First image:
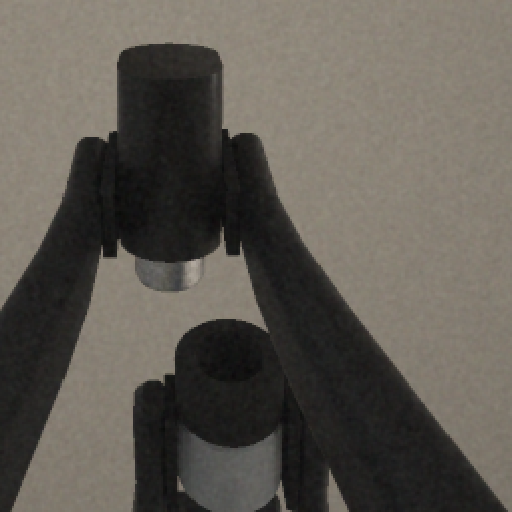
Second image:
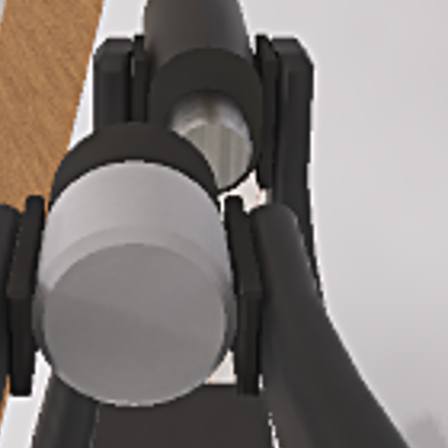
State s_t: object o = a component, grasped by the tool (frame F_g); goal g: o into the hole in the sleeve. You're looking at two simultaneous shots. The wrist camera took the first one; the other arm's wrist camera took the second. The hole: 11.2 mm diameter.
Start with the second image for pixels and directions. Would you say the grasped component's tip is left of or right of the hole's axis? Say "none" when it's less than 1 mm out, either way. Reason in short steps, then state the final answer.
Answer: Tip at (210, 157), hole at (134, 198)
Gap along the axis ≈ 18.1 mm
Pushed straight in, it lands at (221, 227)
Its miss has a component of 84.4 px right
Scale that way ≈ 9.48 px/mm
Offset = 84.4 / 9.48 = 8.9 mm
Answer: Right

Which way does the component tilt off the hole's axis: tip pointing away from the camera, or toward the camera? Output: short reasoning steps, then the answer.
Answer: Tip at (210, 157)
30 mm back along its center line: (193, 50)
If it were straight, that would be at (197, 73)
The difference has a component of 24.2 px toward the camera
At about 6.44 px/mm, that's 24.2 / 6.44 = 3.8 mm
Its rear end leans asin(3.8 / 30) = 7° that way, so its tip points away from the camera
Answer: Away

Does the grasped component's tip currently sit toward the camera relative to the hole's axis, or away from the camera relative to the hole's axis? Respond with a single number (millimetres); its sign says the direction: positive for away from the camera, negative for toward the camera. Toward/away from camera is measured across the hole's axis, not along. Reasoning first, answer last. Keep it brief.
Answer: The second image: tip at (210, 157), hole at (134, 198)
The first image: tip at (169, 275), hole at (229, 355)
Let g be the gap along the axis, d the offset away from the second image's camera, and s the offset to the right in the second image
s ≈ 8.9 mm
In the second image it looks 4.9 mm out along the axis: 0.44 g - 0.89 d + 0.08 s = 4.9
In the first image it looks 10.4 mm out along the axis: 0.74 g - 0.68 d - 0.01 s = 10.4
Solving: g = 18.1 mm, d = 4.2 mm
Answer: 4.2
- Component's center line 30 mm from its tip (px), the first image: (169, 81)
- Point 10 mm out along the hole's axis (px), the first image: (229, 303)
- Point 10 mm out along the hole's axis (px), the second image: (134, 159)
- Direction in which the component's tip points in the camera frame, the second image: [0.02, 0.41, -0.91]
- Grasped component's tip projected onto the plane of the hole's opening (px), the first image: (172, 373)

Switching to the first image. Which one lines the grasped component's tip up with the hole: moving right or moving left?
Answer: Right

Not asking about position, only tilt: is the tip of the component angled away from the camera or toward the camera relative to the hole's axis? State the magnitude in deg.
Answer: Toward, 7 degrees

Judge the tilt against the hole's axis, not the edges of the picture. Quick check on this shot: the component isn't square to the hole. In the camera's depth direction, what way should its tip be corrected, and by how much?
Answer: Away from the camera, 7°
